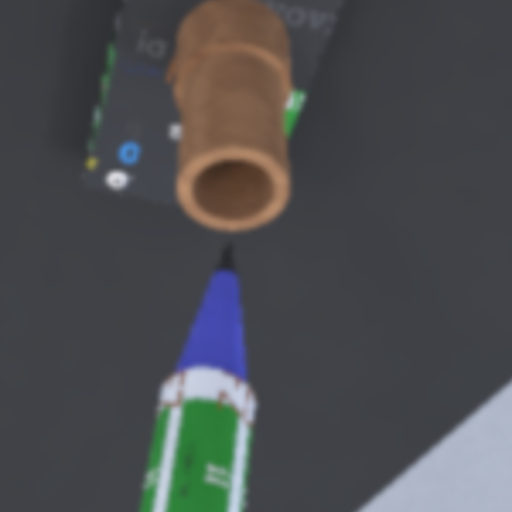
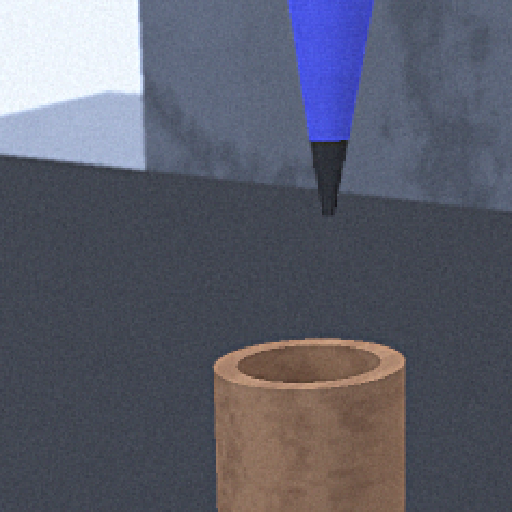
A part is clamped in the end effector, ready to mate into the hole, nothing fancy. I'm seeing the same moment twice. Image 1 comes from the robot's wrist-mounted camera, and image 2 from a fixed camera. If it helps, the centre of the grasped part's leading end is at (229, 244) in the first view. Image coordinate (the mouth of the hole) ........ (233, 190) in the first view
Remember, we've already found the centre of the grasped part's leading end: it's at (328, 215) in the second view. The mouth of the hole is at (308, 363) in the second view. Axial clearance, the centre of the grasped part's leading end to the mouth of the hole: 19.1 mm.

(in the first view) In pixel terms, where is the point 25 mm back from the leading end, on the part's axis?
(216, 340)
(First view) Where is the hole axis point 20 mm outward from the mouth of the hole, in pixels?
(233, 256)
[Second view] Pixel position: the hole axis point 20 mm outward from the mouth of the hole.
(305, 210)
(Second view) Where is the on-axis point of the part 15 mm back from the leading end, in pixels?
(329, 94)
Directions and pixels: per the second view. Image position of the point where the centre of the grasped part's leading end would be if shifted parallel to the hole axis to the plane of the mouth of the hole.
(330, 362)
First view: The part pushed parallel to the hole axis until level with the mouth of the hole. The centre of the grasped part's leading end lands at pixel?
(229, 181)
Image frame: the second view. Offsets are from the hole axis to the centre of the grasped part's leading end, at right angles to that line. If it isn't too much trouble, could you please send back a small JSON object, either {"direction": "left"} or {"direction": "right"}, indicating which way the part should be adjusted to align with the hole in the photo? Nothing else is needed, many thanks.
{"direction": "left"}
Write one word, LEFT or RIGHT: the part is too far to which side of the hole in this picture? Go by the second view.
RIGHT
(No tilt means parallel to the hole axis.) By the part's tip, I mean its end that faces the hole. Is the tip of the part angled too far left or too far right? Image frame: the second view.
Too far left
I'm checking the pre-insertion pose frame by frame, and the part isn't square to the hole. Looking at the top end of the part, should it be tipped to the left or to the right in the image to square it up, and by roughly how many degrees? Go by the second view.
To the left, about 2°
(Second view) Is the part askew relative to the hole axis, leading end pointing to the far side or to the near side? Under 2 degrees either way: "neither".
near side
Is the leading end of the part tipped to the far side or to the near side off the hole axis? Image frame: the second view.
near side
